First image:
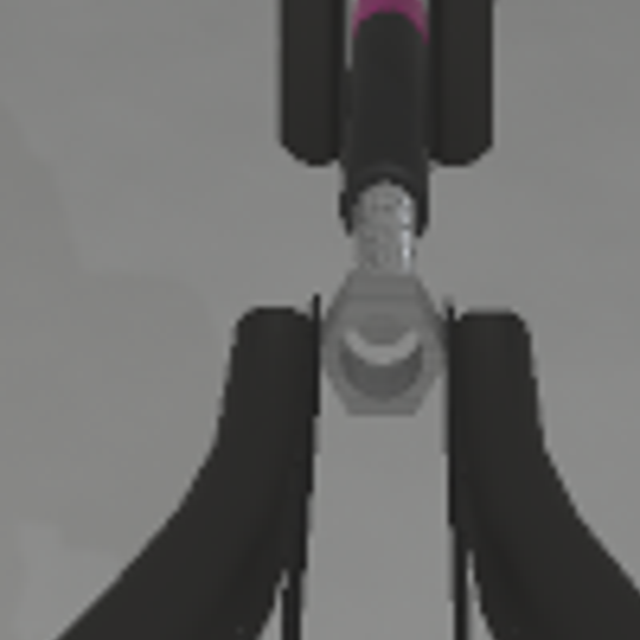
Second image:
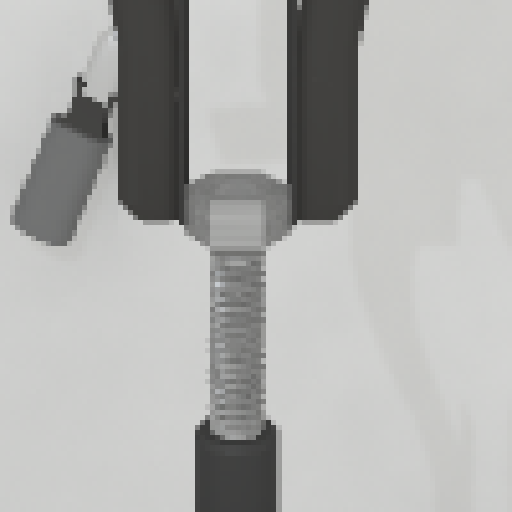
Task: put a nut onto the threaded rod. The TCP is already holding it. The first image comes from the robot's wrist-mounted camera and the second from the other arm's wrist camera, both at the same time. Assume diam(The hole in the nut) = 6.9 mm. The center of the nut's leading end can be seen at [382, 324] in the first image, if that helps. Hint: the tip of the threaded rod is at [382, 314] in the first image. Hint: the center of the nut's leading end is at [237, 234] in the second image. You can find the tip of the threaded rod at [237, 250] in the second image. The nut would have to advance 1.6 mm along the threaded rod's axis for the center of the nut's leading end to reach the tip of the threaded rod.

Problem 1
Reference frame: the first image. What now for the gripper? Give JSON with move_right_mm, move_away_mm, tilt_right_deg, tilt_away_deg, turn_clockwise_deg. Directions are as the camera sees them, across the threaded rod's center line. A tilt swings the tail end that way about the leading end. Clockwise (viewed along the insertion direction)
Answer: {"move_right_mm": 0.0, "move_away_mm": 0.0, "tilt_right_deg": 0, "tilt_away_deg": 0, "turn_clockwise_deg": 0}
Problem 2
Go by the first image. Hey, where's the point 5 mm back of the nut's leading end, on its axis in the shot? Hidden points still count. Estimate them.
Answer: [381, 357]
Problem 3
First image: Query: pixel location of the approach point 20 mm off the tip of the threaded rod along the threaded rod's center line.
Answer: [379, 458]
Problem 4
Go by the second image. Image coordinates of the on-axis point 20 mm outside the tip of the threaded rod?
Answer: [238, 58]
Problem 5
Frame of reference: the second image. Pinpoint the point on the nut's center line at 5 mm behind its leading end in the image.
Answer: [237, 186]
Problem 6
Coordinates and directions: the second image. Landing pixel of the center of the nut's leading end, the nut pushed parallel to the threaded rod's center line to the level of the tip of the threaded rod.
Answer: [237, 250]
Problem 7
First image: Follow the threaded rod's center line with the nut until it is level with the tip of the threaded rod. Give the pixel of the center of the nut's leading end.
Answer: [382, 314]
